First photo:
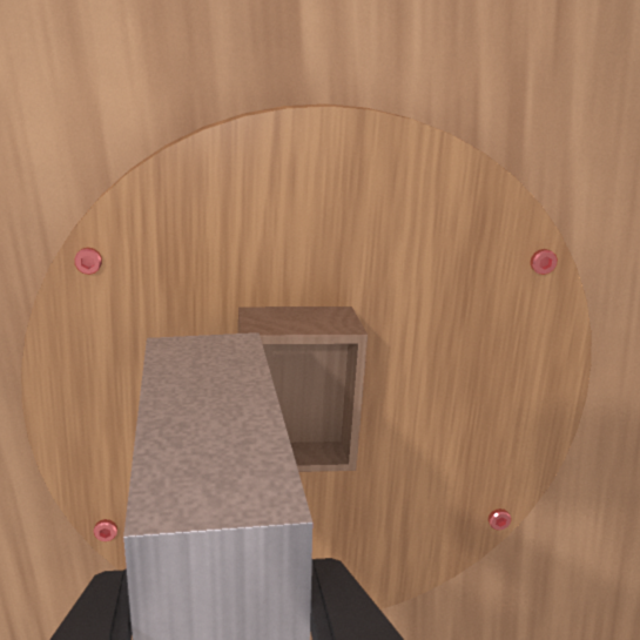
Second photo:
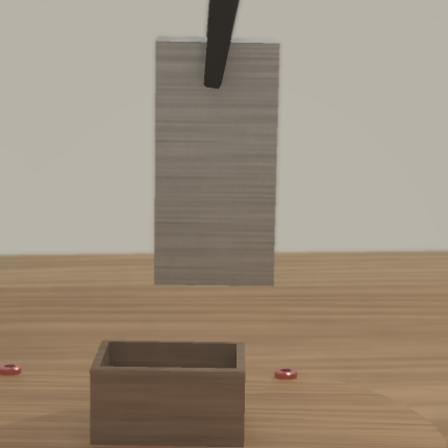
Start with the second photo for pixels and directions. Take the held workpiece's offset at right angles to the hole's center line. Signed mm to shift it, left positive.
11.4 mm
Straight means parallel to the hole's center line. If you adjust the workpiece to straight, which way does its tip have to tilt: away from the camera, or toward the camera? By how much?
Toward the camera, 2 degrees
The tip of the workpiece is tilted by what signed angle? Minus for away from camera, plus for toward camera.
-2°
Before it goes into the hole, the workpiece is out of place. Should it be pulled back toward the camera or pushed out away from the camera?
Pulled back
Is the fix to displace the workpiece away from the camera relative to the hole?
No
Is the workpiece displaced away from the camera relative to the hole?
Yes
